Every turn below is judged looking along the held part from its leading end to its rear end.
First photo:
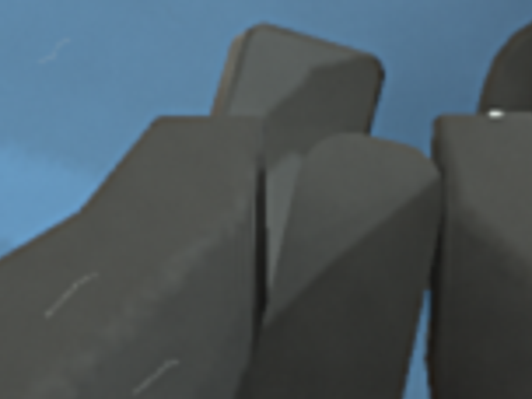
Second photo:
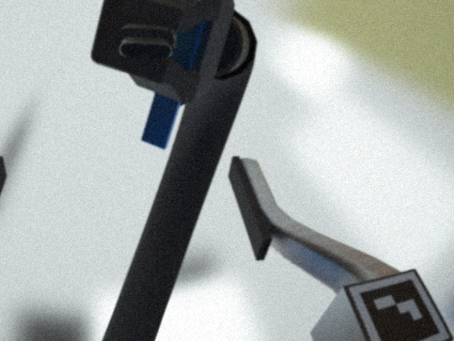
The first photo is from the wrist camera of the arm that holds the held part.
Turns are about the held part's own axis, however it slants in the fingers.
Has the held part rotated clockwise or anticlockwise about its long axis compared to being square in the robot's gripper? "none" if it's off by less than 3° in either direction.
anticlockwise
